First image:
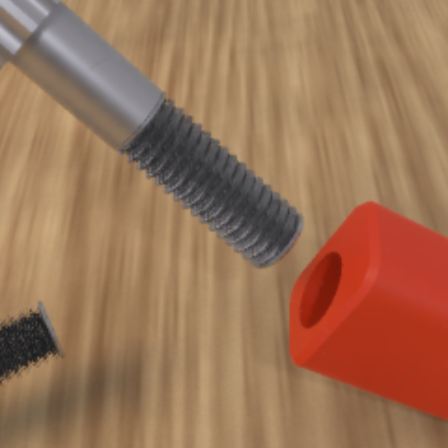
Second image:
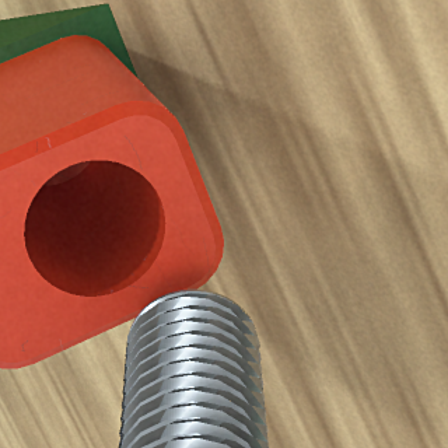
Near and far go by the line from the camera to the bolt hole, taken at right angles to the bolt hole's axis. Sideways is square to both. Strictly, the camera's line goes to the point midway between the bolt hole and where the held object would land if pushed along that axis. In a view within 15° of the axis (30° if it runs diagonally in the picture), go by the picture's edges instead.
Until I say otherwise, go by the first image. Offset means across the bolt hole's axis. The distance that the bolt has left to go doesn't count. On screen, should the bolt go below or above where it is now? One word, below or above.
below
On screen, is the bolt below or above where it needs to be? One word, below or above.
above
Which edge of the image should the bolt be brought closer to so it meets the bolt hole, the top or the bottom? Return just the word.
bottom
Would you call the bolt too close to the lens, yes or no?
No
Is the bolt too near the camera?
No
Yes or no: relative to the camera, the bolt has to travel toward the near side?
Yes
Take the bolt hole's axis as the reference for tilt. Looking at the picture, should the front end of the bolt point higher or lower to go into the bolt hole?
higher
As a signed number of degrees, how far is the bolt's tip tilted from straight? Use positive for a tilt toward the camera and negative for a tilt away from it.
-6°
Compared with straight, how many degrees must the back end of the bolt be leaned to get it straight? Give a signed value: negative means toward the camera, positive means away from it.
+6°
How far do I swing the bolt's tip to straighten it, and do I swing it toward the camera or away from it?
6°, toward the camera
